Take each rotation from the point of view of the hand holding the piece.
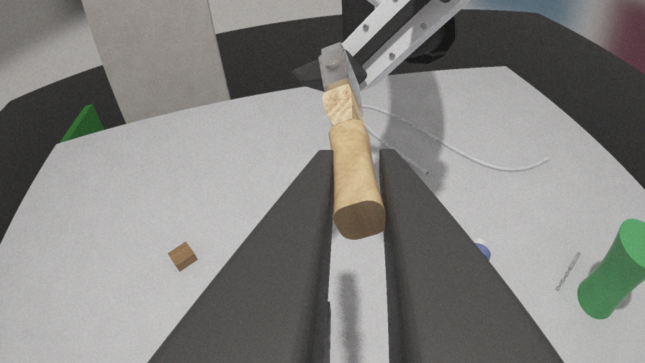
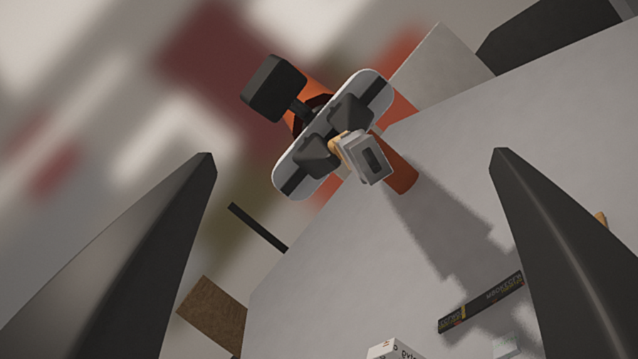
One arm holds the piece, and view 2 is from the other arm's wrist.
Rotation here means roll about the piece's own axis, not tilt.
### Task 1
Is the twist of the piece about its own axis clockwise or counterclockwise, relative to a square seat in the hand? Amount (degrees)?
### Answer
17.9 deg counterclockwise
